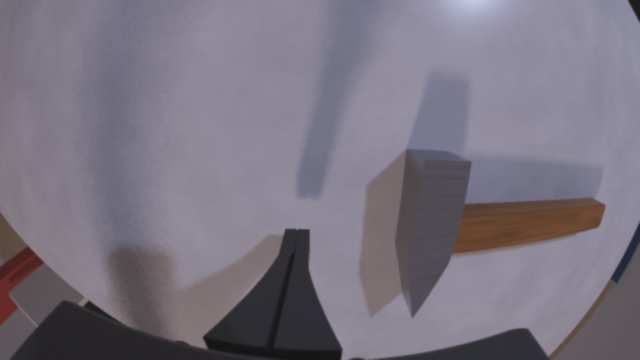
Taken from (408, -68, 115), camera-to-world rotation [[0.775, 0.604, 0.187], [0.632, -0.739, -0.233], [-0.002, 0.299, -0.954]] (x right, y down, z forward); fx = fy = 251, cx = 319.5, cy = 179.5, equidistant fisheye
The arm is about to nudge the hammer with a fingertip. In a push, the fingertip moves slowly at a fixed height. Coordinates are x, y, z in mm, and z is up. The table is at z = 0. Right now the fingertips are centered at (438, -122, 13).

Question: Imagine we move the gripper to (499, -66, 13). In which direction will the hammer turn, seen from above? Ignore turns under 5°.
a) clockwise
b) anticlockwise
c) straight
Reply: c

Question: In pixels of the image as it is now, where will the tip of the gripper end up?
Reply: (459, 223)

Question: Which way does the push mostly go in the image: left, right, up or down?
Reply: right

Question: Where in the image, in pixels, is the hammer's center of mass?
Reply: (444, 226)

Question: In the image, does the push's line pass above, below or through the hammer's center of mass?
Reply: Through it

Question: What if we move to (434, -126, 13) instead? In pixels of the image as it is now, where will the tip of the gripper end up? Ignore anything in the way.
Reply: (285, 238)
